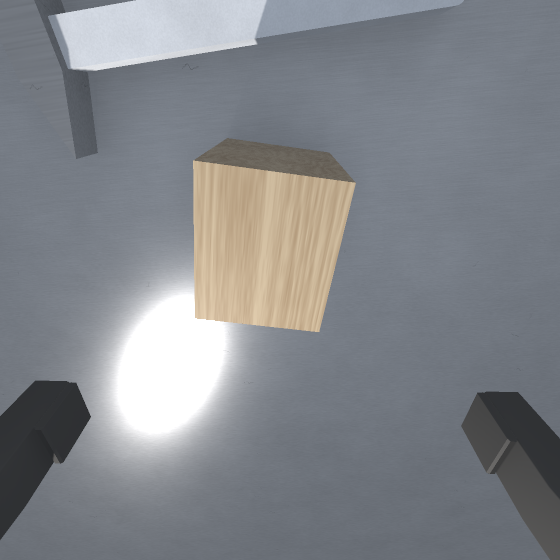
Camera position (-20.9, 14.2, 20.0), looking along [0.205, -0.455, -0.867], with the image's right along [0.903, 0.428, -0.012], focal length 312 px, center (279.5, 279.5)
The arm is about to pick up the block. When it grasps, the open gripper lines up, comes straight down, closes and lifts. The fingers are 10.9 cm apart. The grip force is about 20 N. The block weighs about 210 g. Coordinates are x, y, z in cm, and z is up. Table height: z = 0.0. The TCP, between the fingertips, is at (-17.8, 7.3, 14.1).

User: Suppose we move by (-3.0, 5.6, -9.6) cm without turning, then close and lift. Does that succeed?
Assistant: No
